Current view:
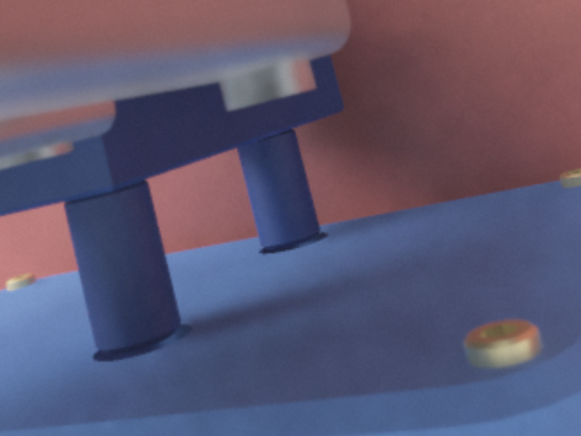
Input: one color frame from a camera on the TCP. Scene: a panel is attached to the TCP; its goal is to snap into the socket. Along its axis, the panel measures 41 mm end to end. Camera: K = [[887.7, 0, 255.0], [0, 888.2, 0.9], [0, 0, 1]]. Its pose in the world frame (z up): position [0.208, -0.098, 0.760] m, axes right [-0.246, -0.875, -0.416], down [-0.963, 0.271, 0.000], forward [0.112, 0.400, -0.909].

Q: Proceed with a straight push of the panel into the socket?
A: Yes. It's lined up and straight, so push it straight in.
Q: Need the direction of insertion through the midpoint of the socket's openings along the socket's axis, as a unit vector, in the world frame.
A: [-1.00, 0.00, 0.00]
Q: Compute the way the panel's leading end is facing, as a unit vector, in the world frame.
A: [-1.00, 0.00, 0.00]
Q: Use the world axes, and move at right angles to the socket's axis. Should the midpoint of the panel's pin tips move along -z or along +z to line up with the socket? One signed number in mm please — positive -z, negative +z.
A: 0.1
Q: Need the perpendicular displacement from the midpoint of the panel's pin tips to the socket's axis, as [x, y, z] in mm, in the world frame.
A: [0.0, -0.2, -0.1]
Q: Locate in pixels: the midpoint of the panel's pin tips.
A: (228, 283)
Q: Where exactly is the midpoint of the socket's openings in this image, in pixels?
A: (231, 284)
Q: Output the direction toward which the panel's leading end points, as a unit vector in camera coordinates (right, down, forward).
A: [0.25, 0.96, -0.11]
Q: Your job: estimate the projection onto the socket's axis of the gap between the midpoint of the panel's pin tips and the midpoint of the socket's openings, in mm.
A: 0.2 mm
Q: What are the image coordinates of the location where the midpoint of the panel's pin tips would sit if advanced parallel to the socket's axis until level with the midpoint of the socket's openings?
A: (229, 284)
